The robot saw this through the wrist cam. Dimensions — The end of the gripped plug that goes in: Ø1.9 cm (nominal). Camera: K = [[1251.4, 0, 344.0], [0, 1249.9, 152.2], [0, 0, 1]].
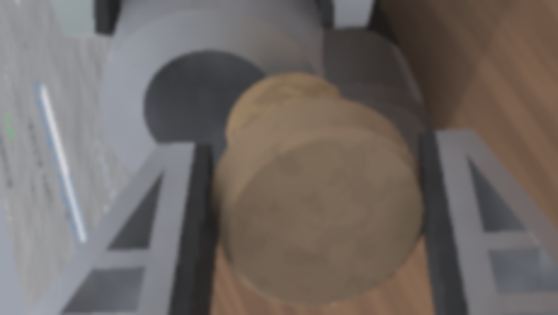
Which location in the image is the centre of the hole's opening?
(211, 111)

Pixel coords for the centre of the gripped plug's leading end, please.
(288, 128)

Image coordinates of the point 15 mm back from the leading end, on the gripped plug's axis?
(310, 183)

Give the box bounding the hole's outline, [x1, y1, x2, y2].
[142, 50, 280, 168]

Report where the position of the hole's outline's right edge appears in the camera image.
(280, 116)

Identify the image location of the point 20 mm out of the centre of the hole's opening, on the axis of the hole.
(201, 189)

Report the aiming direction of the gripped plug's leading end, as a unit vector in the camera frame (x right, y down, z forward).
[-0.23, -0.50, 0.84]

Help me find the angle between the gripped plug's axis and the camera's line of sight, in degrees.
31

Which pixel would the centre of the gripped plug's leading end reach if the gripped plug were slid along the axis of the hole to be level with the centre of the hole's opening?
(288, 120)

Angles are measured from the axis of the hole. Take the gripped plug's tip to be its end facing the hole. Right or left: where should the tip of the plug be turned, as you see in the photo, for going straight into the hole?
right

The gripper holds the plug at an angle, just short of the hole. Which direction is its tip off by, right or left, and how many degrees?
Left, 12 degrees

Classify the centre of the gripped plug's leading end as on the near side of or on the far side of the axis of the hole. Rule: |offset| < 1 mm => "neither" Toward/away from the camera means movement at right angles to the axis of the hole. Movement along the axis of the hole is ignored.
neither

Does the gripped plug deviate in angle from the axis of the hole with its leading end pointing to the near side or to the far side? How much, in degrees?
2° to the far side
